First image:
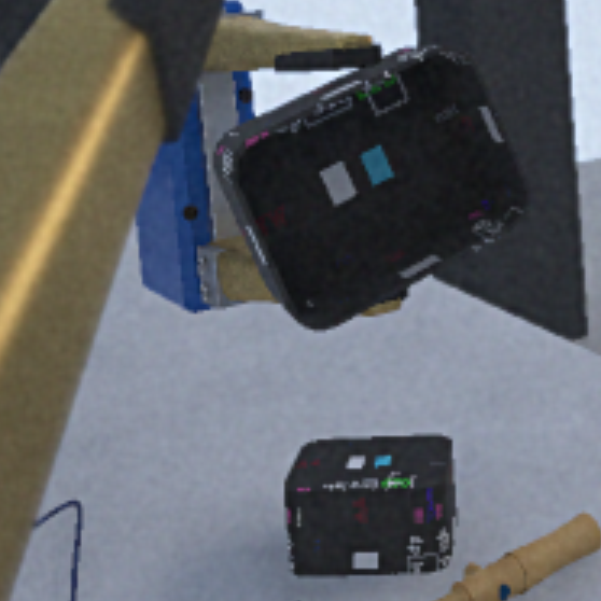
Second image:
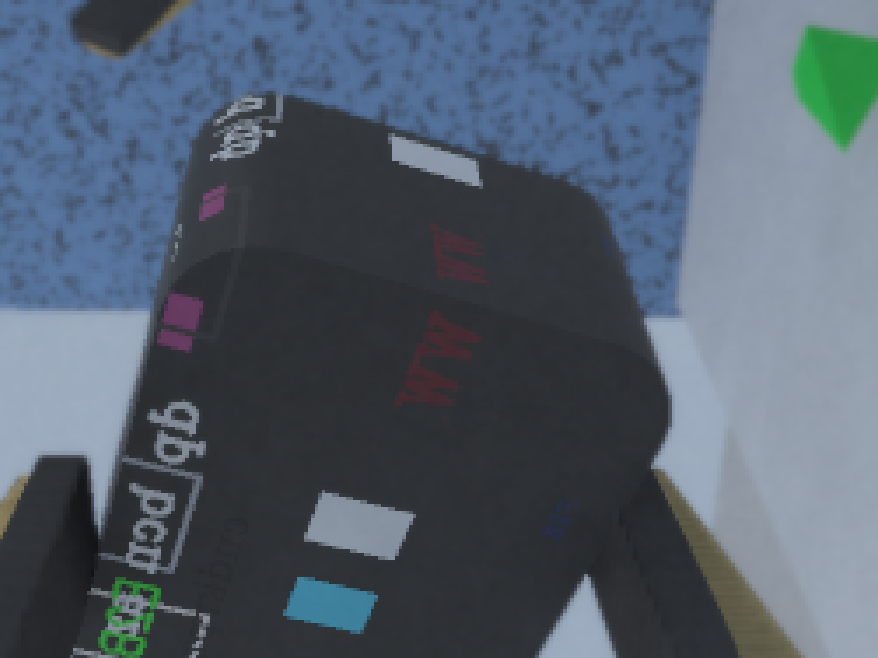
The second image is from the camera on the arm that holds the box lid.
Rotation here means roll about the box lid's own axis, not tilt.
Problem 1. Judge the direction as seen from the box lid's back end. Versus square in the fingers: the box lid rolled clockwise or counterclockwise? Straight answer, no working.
clockwise
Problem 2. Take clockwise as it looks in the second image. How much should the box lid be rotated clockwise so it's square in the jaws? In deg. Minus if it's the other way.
-18.0
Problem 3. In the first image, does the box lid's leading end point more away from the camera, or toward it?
toward
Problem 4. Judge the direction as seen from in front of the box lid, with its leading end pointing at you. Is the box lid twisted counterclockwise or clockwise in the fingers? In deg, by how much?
18.0 degrees counterclockwise
